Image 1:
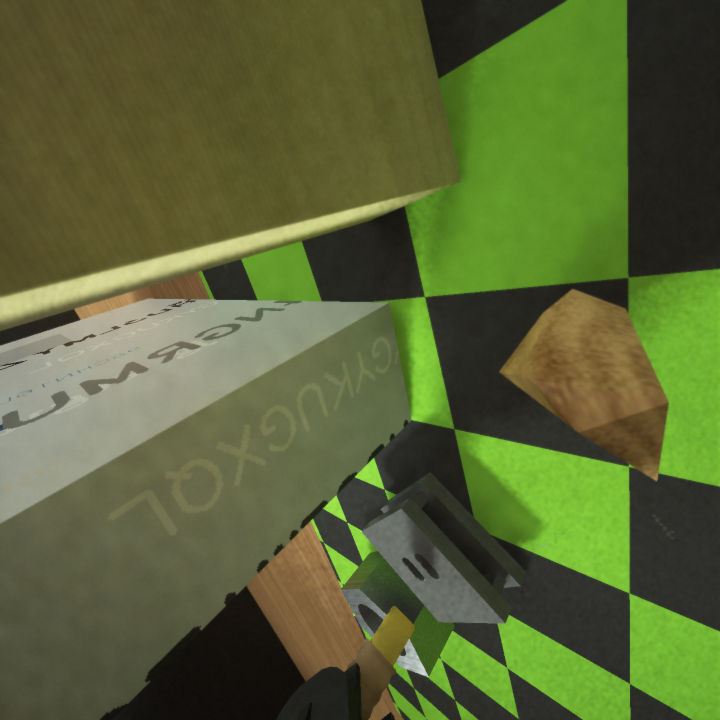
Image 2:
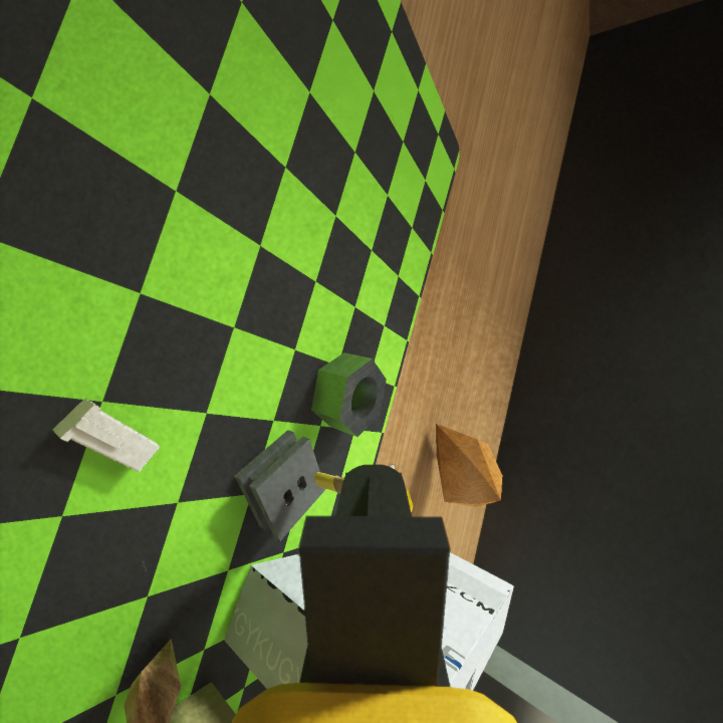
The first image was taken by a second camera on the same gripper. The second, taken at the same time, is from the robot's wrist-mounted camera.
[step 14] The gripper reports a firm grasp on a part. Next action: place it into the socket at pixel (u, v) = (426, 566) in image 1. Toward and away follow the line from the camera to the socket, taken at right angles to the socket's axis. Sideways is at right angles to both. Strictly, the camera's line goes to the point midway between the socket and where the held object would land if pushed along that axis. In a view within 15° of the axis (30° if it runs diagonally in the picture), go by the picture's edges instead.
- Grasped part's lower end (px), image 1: (404, 616)
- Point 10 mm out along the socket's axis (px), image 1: (407, 596)
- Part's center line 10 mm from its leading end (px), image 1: (383, 650)
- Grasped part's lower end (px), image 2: (318, 479)
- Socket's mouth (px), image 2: (288, 497)
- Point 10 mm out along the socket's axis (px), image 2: (303, 506)
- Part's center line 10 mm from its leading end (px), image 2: (336, 484)
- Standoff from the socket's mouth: 10.2 mm
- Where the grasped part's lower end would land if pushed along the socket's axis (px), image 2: (303, 471)
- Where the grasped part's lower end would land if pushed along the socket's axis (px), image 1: (422, 586)

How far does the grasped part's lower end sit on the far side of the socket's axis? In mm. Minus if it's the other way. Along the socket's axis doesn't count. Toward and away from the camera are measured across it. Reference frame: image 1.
13.0

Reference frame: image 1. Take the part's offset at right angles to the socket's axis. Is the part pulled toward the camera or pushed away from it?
pushed

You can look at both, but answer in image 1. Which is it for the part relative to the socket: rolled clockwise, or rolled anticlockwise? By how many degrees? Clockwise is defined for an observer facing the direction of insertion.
7 deg anticlockwise

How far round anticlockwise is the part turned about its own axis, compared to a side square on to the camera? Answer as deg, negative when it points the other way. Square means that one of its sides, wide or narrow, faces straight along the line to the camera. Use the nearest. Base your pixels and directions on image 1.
-12

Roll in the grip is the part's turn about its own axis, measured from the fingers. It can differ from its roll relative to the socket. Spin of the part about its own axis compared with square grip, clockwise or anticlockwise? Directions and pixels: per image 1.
Anticlockwise

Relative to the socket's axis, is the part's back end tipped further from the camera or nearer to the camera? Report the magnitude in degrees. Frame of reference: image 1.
9 deg further
